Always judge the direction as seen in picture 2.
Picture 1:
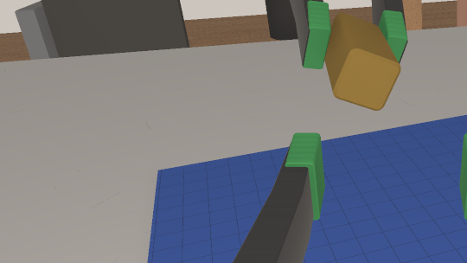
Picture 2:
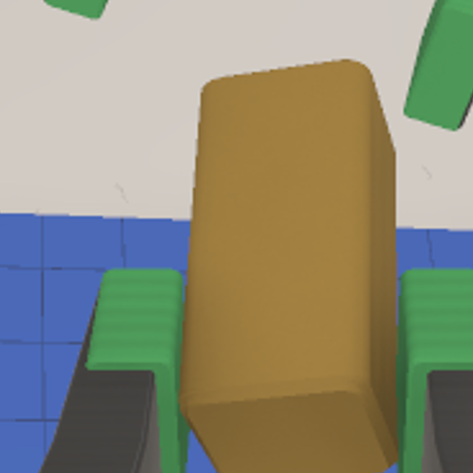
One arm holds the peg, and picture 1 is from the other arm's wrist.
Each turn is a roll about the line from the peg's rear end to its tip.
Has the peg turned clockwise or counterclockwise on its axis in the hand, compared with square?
Counterclockwise
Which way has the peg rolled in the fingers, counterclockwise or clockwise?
Counterclockwise
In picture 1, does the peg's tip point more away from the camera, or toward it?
Toward
